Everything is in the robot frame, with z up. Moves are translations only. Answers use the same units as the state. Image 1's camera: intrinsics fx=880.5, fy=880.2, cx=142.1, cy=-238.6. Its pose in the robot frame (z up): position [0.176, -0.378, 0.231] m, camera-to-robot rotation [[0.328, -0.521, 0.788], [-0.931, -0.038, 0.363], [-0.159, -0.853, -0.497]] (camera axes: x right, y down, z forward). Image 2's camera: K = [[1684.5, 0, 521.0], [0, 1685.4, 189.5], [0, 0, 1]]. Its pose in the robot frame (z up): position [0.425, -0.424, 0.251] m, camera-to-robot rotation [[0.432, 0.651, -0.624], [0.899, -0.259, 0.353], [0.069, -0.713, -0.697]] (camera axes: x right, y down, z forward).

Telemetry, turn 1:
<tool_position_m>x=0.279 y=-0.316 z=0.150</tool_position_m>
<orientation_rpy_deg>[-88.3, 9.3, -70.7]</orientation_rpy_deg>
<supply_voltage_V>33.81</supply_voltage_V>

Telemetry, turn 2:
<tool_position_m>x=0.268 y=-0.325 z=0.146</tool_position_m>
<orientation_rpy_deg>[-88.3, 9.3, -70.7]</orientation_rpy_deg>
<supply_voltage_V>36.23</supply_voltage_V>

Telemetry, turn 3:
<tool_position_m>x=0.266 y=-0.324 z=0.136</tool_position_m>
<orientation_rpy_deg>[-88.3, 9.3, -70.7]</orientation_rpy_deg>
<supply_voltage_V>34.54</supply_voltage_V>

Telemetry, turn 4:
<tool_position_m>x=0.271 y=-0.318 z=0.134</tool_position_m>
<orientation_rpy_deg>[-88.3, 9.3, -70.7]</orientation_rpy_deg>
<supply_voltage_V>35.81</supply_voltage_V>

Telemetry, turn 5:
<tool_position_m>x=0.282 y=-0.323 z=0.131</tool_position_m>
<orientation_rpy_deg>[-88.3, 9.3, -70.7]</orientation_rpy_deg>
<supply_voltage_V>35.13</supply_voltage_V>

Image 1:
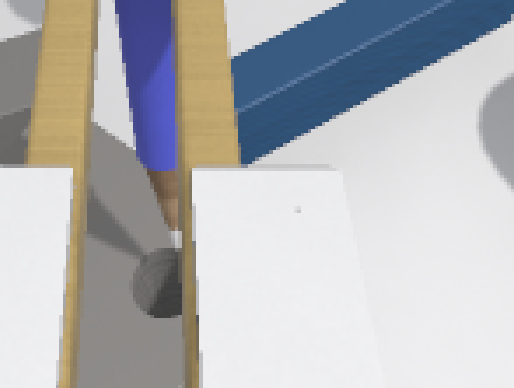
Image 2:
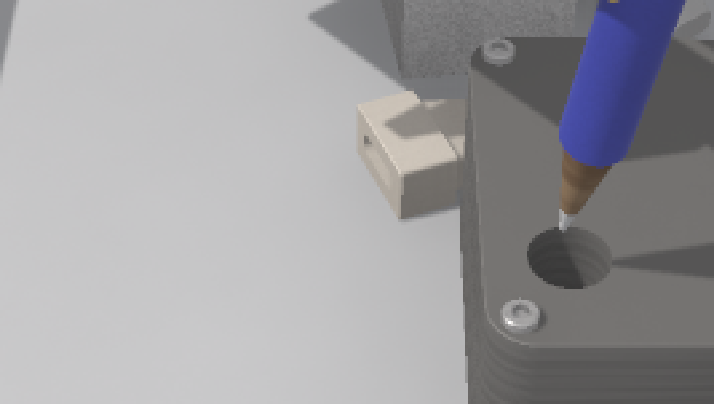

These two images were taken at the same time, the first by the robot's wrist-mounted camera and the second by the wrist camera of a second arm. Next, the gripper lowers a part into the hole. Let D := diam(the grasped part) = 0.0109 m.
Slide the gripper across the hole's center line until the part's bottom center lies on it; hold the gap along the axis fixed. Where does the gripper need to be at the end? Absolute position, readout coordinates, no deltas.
x=0.280 y=-0.320 z=0.131

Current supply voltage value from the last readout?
35.13 V
